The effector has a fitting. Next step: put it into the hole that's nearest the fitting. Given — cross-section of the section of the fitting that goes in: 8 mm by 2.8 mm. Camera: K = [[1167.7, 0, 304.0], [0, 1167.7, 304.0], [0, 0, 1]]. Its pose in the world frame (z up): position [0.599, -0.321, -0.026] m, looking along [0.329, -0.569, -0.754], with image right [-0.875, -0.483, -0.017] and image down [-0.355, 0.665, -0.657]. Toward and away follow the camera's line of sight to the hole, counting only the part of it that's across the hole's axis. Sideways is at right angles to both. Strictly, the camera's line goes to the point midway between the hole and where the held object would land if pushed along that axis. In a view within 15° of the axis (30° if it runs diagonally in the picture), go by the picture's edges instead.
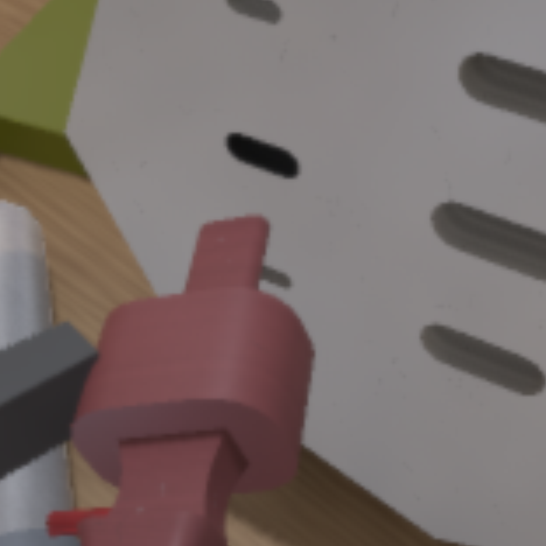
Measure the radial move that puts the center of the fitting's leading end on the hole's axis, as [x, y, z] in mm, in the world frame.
[2.0, 0.0, 2.0]

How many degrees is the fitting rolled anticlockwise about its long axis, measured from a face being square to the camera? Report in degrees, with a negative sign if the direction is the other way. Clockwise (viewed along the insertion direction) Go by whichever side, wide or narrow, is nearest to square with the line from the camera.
30.9

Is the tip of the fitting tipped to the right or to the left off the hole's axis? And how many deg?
Left, 18.7°

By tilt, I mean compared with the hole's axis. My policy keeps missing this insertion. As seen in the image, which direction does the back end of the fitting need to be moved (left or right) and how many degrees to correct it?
Left, 18.7 degrees

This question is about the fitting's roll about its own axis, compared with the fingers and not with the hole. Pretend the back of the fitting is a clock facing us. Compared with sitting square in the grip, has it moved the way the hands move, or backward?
It has moved backward, 18.4°.

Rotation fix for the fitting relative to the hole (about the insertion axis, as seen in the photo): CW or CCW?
CW

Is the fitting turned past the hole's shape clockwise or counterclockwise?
counterclockwise

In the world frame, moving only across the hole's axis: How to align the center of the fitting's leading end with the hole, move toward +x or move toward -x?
+x

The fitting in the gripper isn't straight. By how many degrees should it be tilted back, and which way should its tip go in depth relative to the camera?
11.5°, tip toward the camera

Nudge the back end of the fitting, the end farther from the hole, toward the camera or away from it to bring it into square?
Away from it

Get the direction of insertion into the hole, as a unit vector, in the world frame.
[0.00, -1.00, 0.00]
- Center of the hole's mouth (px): (262, 155)
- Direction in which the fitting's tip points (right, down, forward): [0.12, -0.75, 0.65]
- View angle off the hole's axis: 50.9°
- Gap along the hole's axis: 9.2 mm
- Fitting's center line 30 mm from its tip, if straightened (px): (65, 433)
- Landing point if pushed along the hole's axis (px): (278, 174)
